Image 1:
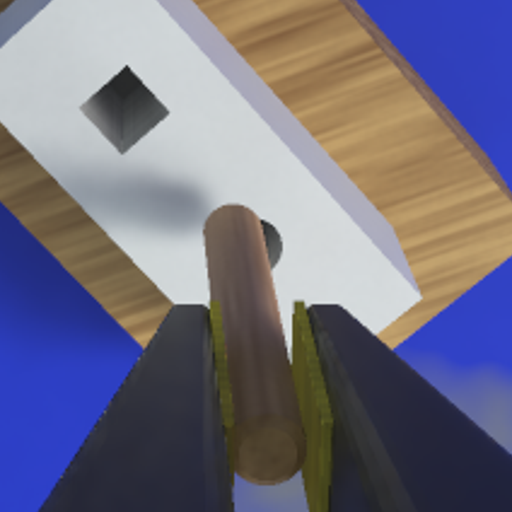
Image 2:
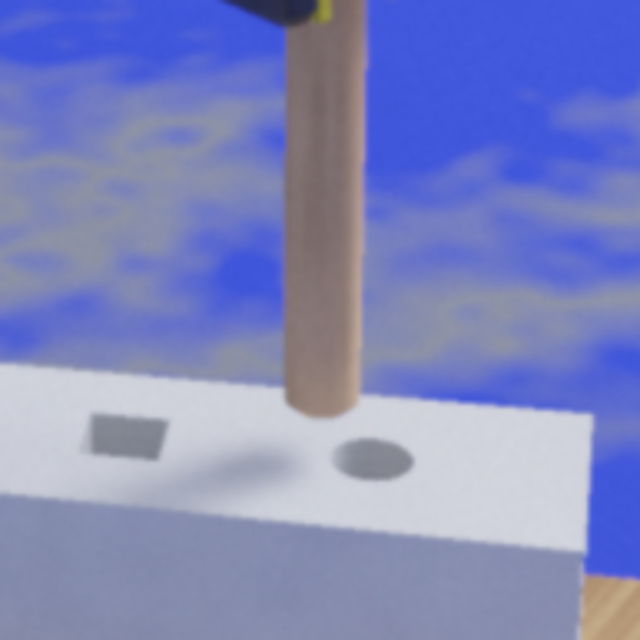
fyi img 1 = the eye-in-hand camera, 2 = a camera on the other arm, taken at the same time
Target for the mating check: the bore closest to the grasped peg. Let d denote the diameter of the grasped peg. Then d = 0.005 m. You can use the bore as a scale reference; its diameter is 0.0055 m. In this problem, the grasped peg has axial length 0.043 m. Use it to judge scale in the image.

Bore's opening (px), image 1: [251, 247]
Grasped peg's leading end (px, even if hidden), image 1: [232, 229]
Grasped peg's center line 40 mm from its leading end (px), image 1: [264, 432]
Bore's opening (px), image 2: [371, 459]
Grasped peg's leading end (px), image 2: [321, 405]
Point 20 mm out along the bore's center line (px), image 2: [377, 192]
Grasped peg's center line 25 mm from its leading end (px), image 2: [325, 66]
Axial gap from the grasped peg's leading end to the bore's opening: 3 mm
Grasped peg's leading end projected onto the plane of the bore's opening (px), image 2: [320, 450]
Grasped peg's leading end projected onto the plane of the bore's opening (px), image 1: [230, 216]

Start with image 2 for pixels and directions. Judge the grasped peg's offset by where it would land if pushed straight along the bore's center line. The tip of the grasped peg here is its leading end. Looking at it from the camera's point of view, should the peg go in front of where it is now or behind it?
front

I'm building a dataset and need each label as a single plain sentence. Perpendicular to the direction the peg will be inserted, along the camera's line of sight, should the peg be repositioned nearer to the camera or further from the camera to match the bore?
It should be repositioned nearer to the camera.
